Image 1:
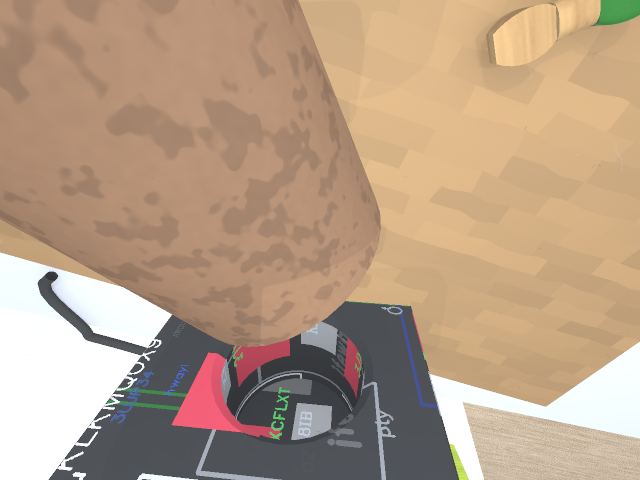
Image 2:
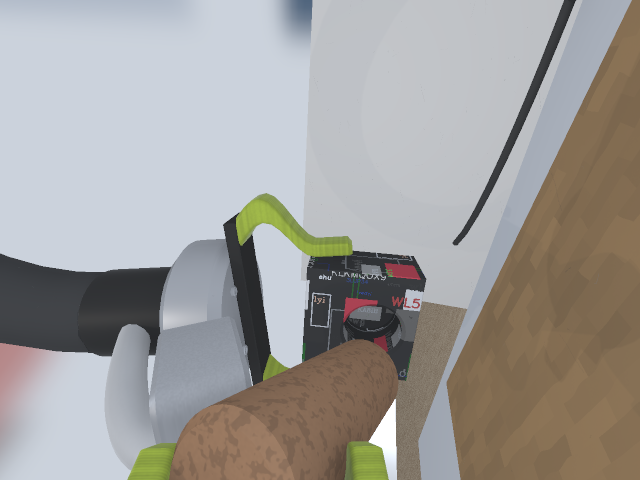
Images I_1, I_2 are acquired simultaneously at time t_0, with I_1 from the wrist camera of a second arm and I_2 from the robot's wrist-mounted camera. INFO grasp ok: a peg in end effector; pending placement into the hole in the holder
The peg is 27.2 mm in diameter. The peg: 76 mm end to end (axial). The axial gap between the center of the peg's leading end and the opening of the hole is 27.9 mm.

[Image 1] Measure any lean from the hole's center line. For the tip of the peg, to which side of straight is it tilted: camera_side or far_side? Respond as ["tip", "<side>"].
["tip", "far_side"]
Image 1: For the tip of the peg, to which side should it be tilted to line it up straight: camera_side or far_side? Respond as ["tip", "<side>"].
["tip", "camera_side"]
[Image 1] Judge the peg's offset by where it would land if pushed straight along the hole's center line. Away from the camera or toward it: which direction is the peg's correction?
Away from the camera.
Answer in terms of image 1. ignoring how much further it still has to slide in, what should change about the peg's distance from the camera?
make it farther
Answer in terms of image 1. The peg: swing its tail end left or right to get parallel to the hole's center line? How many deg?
Right, 27°
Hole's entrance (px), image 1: (294, 361)
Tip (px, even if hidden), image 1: (284, 250)
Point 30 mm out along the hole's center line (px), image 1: (292, 219)
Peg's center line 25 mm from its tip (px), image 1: (128, 67)
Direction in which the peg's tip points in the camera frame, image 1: [0.40, 0.58, 0.71]
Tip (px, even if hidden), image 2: (363, 375)
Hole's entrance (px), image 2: (372, 332)
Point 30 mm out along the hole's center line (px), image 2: (378, 381)
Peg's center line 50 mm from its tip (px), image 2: (299, 430)
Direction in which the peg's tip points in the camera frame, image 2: [0.43, 0.14, 0.89]
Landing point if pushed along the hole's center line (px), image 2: (360, 331)
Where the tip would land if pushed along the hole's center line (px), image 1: (288, 386)
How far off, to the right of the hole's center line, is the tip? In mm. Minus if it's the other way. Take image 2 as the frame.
-5.5
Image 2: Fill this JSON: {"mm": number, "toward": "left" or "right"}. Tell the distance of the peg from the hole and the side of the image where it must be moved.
{"mm": 5.5, "toward": "right"}
